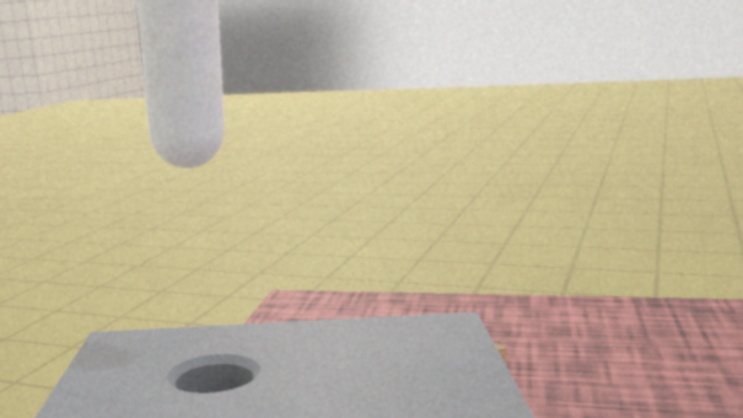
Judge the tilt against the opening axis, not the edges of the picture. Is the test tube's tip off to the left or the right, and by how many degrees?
The left, 2°
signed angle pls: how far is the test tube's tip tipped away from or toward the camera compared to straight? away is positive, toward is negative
+3°
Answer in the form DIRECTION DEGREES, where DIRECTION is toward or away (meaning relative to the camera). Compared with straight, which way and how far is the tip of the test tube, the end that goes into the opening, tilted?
away 3
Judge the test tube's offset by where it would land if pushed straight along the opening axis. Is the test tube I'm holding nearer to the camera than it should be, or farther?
It's nearer than it should be.
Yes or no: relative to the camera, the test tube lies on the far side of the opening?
No
